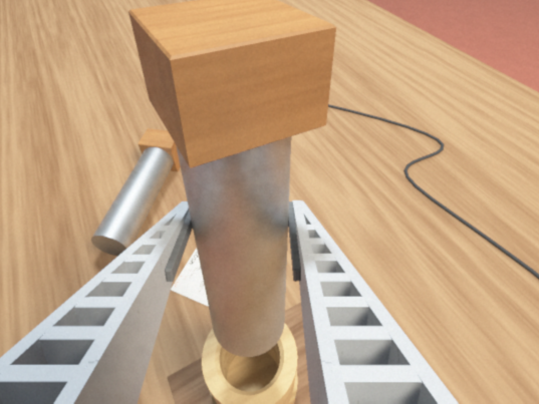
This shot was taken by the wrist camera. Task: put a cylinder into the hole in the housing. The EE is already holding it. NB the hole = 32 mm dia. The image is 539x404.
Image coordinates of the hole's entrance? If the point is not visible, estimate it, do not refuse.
[249, 355]
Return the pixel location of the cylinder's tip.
[248, 319]
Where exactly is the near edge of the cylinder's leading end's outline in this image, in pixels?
[254, 356]
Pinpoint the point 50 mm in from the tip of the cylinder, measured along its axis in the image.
[242, 244]
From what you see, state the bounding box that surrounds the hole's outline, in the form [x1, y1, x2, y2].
[218, 323, 280, 390]
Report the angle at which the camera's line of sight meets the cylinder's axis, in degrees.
29.0°
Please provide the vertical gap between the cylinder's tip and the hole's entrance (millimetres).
45.2 mm
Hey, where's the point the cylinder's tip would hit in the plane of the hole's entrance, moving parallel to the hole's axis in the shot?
[253, 352]
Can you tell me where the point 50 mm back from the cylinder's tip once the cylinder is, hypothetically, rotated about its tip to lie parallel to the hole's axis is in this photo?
[240, 262]
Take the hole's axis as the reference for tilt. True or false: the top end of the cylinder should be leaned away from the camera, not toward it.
False
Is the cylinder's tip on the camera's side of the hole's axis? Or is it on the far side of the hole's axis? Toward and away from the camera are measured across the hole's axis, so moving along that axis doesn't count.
Far side
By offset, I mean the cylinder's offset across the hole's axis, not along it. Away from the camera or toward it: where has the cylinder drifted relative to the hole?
Away from it
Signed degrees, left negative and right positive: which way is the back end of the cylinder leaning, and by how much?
+2.0°
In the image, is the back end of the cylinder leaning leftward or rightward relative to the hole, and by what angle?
Rightward, 2.0°
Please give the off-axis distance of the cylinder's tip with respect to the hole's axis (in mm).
2.3 mm
